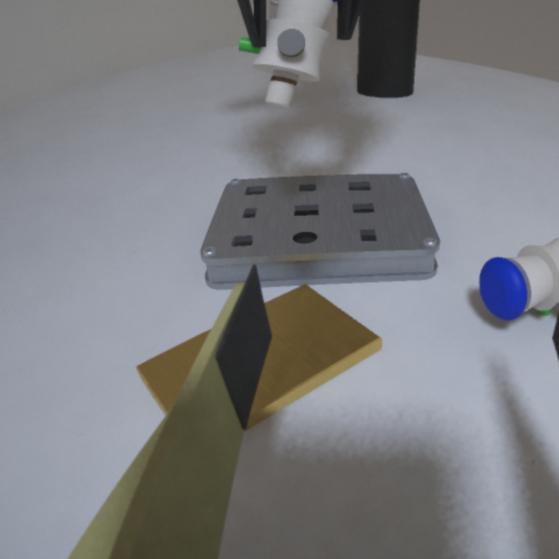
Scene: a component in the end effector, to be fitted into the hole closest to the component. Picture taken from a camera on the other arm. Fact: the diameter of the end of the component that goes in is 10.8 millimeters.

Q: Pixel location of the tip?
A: (277, 104)

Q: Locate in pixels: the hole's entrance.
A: (305, 237)

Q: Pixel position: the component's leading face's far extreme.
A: (277, 105)

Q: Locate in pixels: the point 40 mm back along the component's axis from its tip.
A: (303, 12)

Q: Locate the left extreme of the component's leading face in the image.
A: (265, 101)

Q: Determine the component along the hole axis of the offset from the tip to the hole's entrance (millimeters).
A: 65 mm

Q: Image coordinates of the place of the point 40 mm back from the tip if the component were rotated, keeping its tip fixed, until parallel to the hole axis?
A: (276, 7)

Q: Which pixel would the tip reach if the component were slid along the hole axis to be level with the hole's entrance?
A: (285, 243)

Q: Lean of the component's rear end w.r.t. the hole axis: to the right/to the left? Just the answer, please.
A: Right

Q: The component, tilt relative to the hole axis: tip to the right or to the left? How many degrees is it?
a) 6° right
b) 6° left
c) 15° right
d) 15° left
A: d

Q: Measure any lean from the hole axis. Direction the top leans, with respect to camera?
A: Away from the camera.

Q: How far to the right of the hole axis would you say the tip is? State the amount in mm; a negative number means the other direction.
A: -9

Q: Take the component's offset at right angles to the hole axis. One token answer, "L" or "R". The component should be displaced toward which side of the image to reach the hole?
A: R

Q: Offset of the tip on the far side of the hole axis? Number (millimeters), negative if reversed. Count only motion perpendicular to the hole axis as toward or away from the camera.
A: -5

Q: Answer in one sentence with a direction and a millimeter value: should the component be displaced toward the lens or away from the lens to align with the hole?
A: It should be displaced 5 mm away from the lens.
